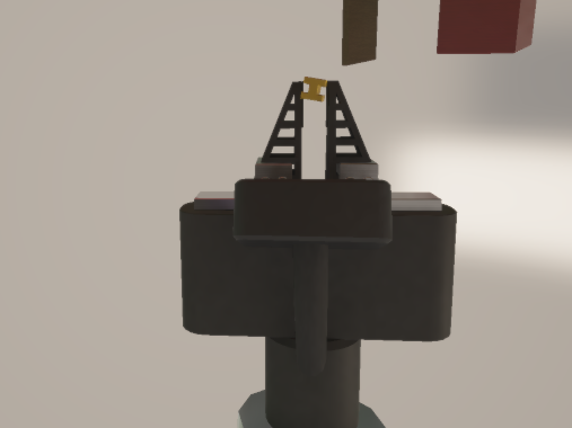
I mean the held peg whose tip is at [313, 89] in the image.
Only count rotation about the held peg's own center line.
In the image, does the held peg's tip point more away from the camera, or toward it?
toward

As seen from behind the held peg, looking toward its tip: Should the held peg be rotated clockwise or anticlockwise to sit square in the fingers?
clockwise
